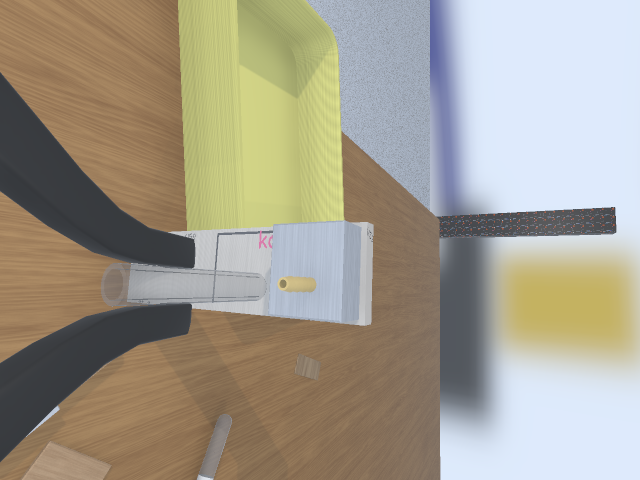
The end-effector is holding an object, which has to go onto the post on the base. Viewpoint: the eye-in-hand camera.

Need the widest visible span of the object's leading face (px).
28 px
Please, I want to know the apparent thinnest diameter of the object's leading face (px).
22 px
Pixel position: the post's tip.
(282, 283)
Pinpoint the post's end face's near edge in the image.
(288, 284)
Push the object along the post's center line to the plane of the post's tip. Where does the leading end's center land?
(284, 287)
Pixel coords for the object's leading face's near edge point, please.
(267, 287)
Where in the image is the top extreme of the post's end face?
(283, 277)
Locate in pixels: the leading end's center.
(255, 286)
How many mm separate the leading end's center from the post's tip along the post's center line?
15.8 mm
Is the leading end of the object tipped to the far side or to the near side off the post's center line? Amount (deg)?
0 degrees
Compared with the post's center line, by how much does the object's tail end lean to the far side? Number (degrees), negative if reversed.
0
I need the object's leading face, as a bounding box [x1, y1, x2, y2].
[245, 273, 267, 300]
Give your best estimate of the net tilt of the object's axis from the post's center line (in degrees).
0 degrees
